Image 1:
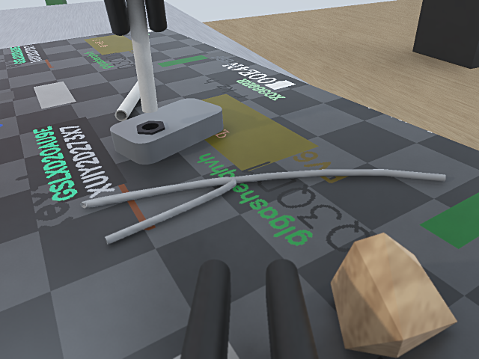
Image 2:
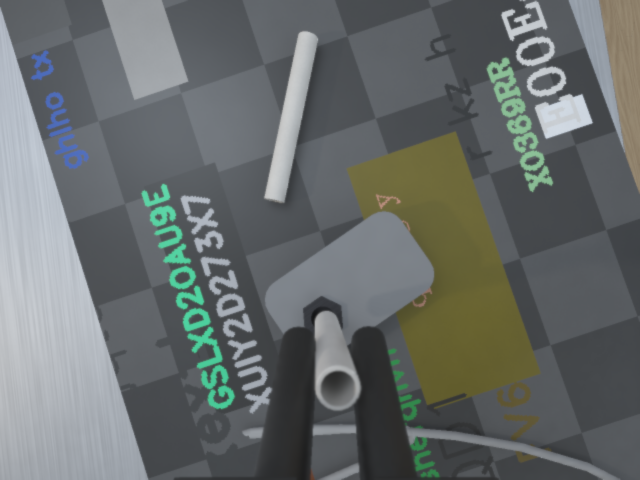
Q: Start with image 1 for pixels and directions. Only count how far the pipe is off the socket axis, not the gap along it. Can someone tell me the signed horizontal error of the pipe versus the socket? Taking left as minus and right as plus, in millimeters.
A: +2 mm
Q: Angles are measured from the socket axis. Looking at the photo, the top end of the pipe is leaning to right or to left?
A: right
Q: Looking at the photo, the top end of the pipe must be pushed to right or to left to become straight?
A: left
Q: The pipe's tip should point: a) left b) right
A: b
